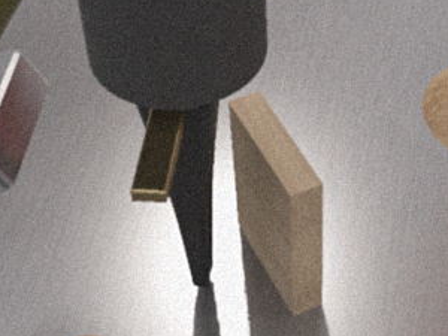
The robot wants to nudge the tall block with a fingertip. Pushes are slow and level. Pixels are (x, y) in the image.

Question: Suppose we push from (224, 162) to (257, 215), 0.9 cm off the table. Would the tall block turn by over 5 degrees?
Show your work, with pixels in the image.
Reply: In the image, it goes mostly down.
The center of mass is at (276, 204). Projected to the push's height, it's at (278, 249).
The push's line passes through the center of mass.
Pushing down, through the center of mass, slides it with almost no turn.
Answer: No.
